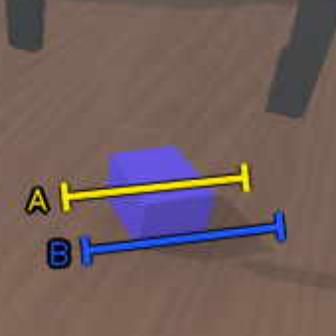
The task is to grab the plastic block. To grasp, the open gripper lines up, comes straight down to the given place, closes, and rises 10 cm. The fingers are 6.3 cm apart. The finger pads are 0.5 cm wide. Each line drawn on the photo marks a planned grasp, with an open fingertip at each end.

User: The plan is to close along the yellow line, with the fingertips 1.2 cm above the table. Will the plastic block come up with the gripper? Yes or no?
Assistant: Yes
